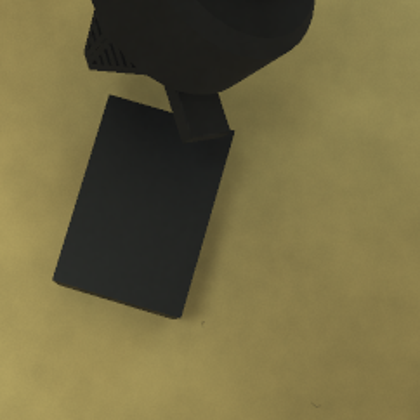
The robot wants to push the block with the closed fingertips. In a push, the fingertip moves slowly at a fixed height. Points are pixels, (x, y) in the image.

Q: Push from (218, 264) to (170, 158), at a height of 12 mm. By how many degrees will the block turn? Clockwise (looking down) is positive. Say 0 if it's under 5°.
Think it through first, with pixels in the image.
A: In the image, it goes mostly up.
The center of mass is at (142, 211). Projected to the push's height, it's at (140, 215).
The push's line passes right of the center of mass.
Pushing up, right of the center of mass, turns it counterclockwise.
Answer: -29
